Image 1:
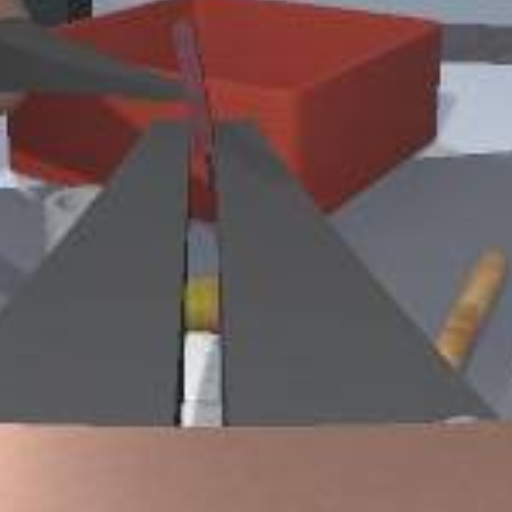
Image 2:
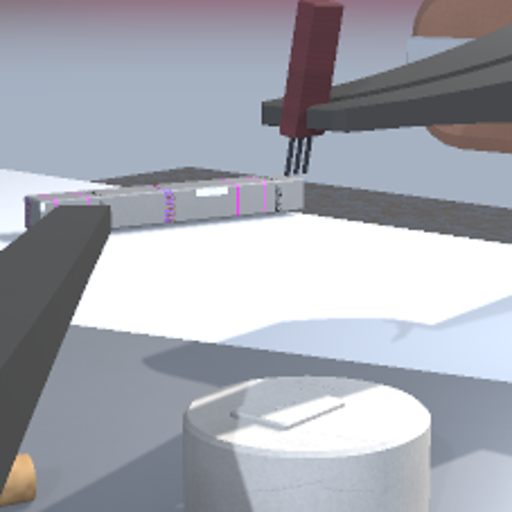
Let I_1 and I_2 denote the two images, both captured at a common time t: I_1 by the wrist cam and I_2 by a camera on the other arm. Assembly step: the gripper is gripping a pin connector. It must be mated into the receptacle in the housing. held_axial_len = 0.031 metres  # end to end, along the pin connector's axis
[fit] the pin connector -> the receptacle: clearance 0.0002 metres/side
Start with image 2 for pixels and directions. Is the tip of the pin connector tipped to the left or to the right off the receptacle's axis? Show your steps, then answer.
Tip at (295, 174)
30 mm back along its center line: (320, 6)
If it were straight, that would be at (296, 3)
The difference has a component of 24.4 px to the right
At about 5.79 px/mm, that's 24.4 / 5.79 = 4.2 mm
Its top leans asin(4.2 / 30) = 8° that way, so its tip points to the left
=> Left

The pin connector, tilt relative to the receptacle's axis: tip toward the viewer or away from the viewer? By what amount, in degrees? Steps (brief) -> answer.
If it were straight, the pin connector would be seen about 82° from end-on
It's seen about 76° from end-on
Its top leans 82 - 76 = 6° toward the viewer, so its tip points away from the viewer
=> Away, 6 deg
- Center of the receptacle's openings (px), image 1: (210, 373)
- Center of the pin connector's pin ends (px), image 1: (213, 184)
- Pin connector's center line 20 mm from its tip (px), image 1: (194, 81)
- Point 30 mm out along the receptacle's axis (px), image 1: (211, 238)
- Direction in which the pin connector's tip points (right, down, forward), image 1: [0.17, 0.93, 0.31]
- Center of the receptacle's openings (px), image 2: (287, 404)
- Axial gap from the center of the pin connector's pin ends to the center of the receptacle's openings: 42.0 mm
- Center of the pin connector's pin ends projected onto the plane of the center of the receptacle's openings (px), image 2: (295, 400)
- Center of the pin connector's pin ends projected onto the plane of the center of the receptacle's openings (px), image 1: (212, 379)

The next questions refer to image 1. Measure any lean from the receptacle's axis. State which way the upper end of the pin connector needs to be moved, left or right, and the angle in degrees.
Right, 10 degrees

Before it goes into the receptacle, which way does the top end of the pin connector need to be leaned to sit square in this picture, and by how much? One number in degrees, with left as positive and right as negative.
-10°
